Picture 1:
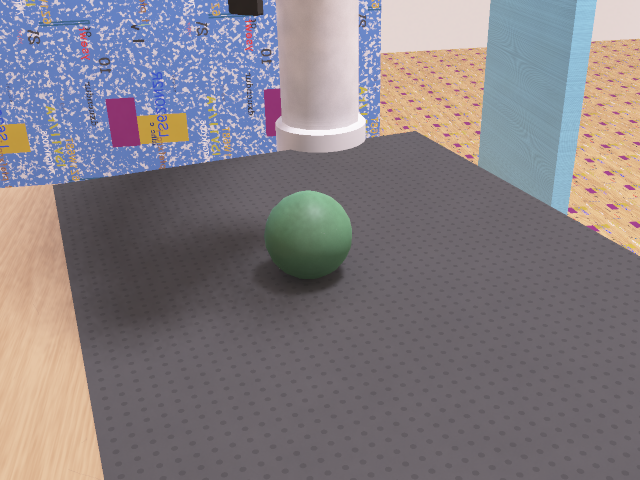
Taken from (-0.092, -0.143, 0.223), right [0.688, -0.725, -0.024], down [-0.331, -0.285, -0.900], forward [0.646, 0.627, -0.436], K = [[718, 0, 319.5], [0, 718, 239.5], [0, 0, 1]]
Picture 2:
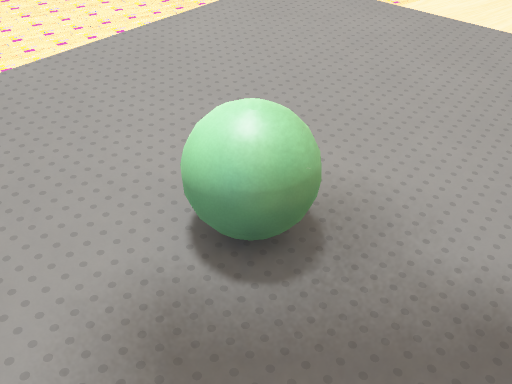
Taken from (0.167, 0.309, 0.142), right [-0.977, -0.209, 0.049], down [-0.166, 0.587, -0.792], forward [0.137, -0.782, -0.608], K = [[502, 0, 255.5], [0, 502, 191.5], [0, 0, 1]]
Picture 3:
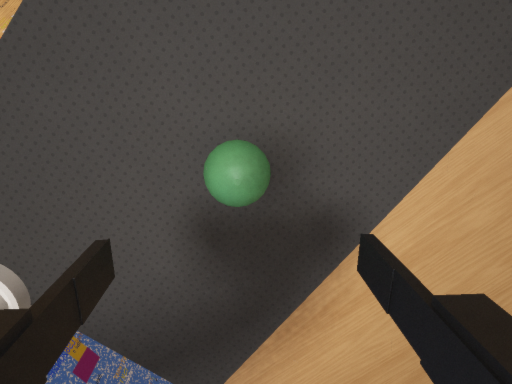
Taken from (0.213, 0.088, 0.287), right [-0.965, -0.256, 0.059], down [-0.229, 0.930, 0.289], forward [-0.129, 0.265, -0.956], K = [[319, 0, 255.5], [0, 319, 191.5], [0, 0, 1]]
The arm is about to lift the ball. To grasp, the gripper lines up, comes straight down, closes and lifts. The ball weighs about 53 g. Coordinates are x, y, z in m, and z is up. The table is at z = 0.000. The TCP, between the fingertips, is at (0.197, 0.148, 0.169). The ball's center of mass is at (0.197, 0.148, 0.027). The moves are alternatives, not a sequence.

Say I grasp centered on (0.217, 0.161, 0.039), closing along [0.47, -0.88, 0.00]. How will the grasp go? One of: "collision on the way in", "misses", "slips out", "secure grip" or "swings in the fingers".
slips out

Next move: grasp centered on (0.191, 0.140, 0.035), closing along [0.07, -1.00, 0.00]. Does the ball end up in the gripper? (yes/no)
yes
